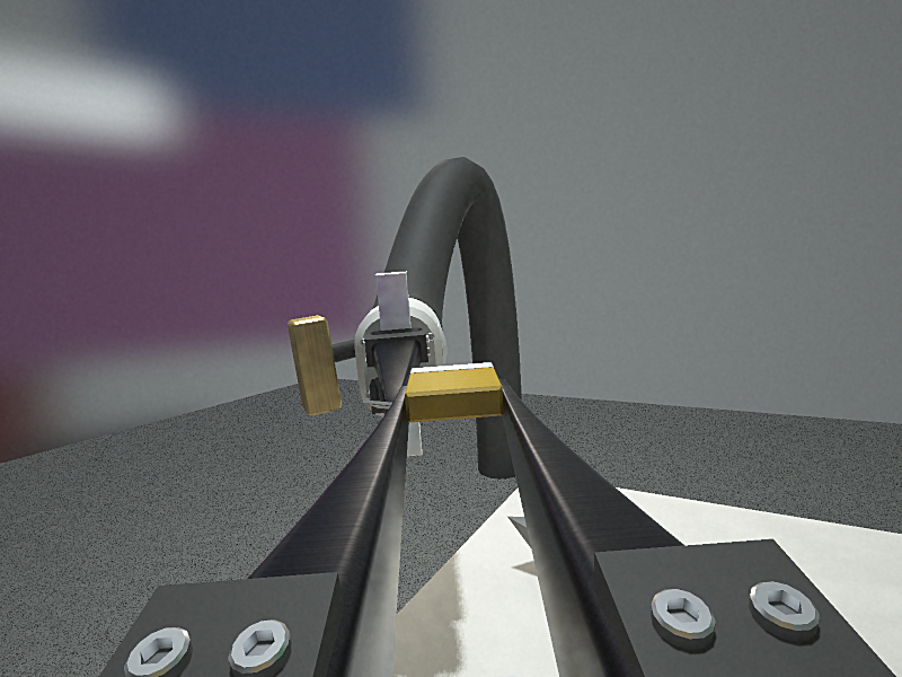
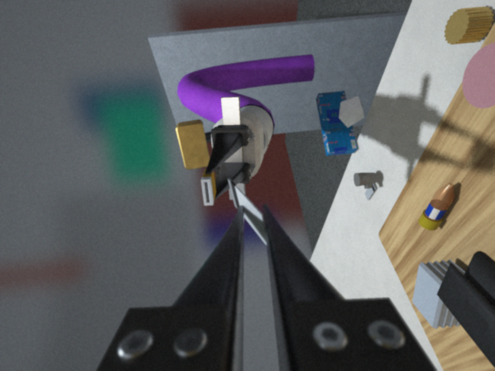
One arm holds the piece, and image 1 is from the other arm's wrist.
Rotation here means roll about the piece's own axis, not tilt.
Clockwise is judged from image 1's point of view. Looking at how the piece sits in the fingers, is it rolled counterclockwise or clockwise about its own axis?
Clockwise
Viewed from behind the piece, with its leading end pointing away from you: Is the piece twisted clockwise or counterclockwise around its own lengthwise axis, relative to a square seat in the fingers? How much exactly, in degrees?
9° counterclockwise
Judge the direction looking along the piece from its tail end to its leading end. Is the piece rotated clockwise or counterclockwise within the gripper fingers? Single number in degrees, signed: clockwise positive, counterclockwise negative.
-9
